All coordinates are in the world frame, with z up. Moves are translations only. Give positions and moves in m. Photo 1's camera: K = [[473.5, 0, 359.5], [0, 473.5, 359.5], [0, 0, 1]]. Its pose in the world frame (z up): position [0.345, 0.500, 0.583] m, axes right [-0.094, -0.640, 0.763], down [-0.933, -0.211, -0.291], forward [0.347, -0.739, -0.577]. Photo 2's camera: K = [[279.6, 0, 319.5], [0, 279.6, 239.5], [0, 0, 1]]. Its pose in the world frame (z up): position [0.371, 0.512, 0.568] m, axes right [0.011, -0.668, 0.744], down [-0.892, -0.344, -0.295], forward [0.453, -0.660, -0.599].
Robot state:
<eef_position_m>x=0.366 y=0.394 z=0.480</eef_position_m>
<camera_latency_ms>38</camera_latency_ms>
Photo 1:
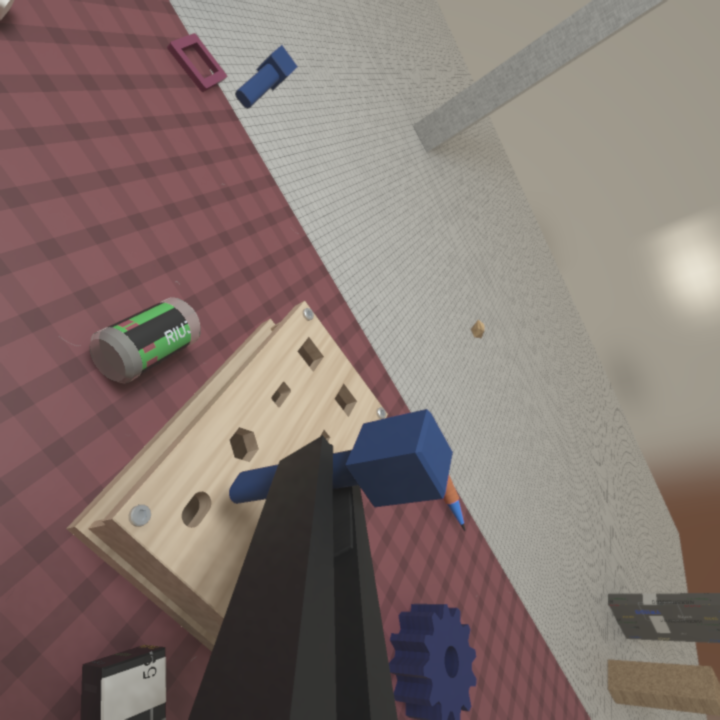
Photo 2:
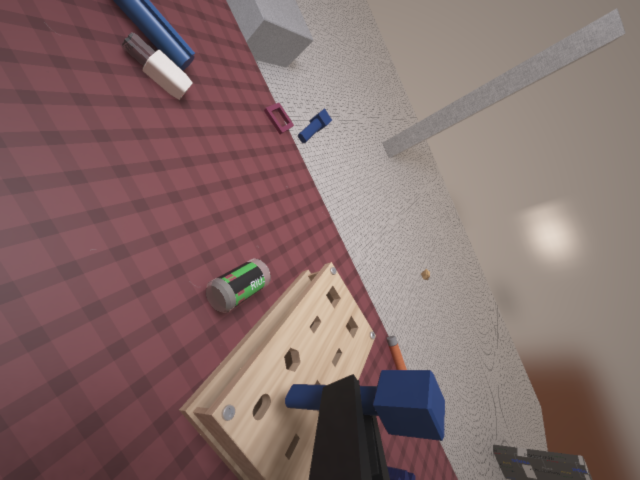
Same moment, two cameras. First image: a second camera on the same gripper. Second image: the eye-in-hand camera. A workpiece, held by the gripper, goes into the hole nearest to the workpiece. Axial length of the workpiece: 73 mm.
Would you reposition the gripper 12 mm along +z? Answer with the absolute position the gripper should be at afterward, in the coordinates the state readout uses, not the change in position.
x=0.366 y=0.394 z=0.492
